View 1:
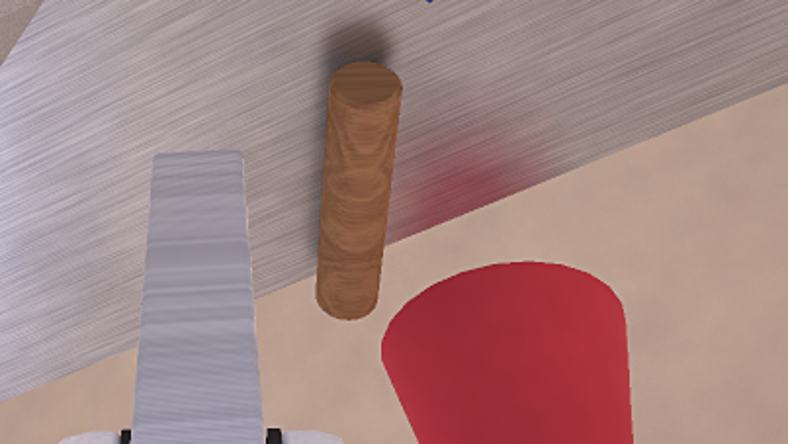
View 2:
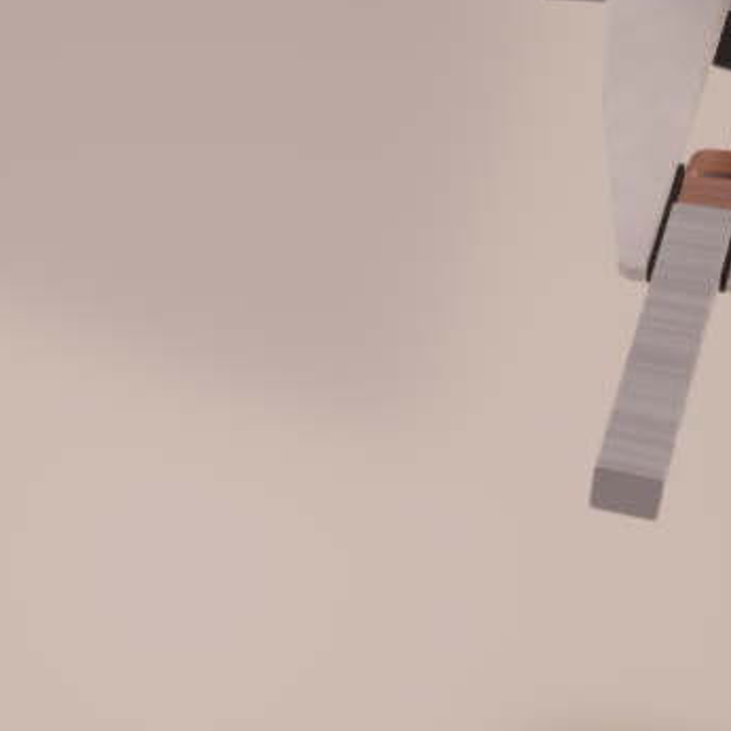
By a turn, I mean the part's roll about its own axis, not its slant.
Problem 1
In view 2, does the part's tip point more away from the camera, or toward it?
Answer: toward
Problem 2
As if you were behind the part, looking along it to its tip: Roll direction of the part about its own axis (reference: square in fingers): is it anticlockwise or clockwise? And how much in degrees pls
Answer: anticlockwise, 4°
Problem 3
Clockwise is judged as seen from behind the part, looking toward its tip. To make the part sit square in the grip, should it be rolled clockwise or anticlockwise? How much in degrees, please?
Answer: clockwise, 4°
